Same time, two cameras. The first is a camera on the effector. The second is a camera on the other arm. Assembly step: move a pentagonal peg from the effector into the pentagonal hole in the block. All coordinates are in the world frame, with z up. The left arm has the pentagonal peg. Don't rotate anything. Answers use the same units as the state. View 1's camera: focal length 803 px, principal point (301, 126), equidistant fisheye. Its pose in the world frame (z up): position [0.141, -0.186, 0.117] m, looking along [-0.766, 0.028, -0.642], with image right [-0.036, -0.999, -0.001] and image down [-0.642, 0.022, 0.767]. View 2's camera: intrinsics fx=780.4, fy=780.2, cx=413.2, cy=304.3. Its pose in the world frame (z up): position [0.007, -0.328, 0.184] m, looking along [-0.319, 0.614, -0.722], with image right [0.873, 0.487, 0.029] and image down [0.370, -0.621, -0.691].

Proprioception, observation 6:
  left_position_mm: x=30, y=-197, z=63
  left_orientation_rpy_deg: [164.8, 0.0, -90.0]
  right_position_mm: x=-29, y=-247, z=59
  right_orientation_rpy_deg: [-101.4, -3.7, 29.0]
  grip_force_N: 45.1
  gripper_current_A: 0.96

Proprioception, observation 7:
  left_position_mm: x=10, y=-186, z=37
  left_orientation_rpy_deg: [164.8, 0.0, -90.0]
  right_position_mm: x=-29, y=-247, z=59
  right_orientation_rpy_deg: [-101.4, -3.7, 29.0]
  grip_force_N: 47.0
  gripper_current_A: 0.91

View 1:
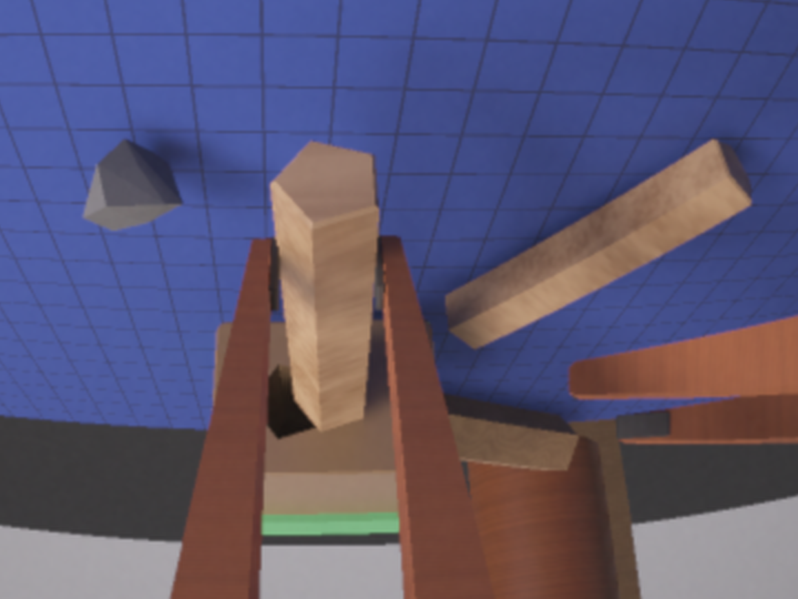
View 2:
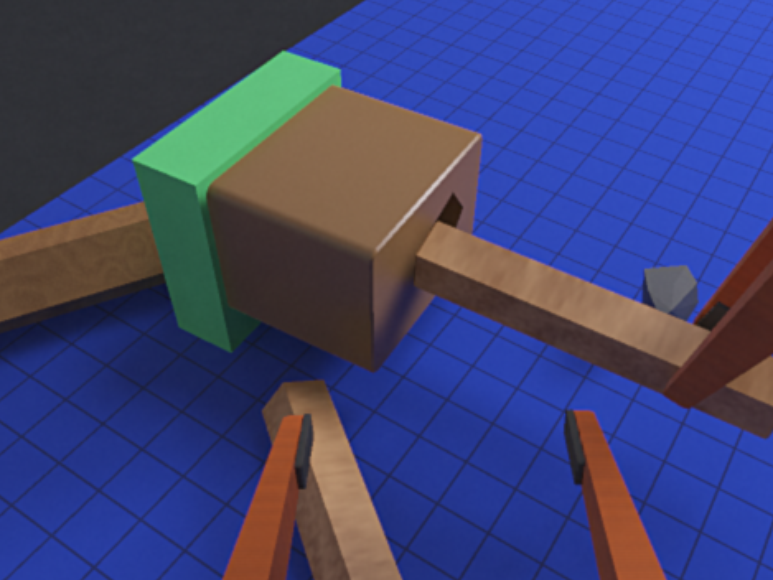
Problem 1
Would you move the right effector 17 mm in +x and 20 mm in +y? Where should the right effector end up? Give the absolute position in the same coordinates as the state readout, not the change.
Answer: x=-12, y=-227, z=59
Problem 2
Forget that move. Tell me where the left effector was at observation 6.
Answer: x=30, y=-197, z=63
